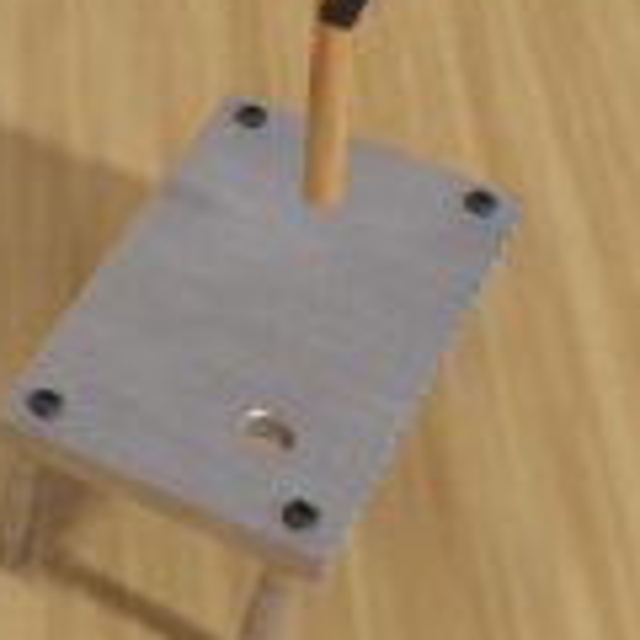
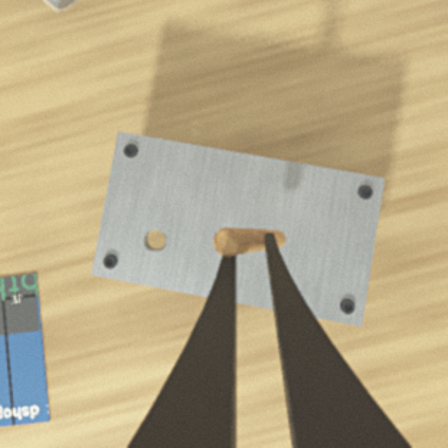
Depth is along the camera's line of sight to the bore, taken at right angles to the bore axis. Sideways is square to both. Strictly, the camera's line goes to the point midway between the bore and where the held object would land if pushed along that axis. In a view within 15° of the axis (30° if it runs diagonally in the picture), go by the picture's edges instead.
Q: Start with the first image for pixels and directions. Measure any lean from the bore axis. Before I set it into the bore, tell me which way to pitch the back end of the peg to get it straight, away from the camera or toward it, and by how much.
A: Away from the camera by 12°
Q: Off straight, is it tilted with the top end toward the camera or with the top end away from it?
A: Top toward
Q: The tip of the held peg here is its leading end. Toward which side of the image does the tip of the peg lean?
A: Right
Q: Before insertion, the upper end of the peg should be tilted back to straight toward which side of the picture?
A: Right
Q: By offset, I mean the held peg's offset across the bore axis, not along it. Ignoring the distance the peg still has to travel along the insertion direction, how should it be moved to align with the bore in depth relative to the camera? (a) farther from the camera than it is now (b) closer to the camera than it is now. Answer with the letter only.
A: b
